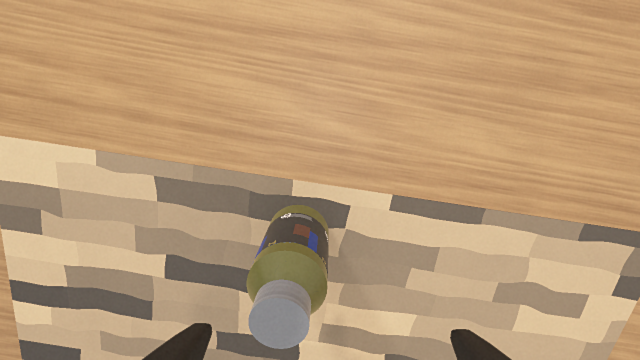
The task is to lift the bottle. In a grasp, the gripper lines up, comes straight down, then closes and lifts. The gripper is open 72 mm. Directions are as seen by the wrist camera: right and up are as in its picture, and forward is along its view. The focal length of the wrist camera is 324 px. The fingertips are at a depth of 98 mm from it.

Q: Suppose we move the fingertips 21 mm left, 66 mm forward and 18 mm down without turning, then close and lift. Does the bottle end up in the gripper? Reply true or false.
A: true

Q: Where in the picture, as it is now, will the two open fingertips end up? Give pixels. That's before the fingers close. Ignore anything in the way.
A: (213, 305) and (355, 308)

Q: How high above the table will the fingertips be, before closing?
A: 77 mm
